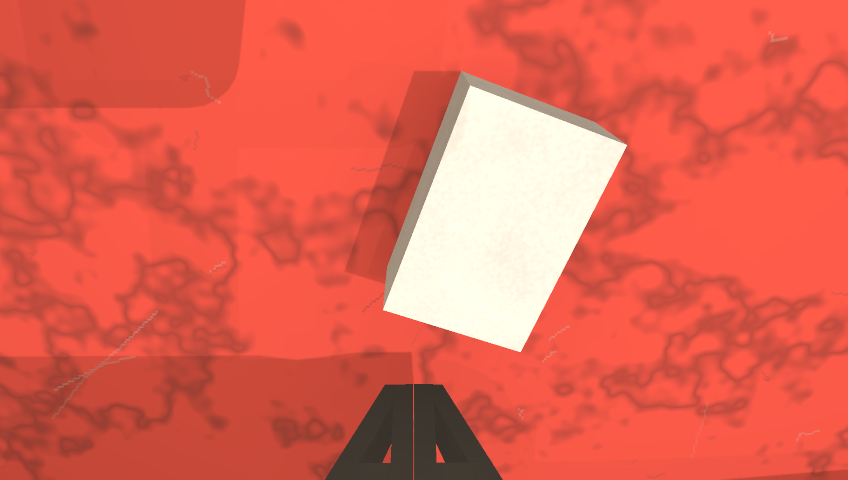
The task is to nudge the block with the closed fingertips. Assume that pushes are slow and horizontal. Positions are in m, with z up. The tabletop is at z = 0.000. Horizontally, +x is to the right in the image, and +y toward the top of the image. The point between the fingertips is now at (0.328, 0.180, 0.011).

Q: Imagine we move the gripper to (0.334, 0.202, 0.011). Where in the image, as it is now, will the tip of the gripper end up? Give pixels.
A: (450, 294)

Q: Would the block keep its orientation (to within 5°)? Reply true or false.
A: true
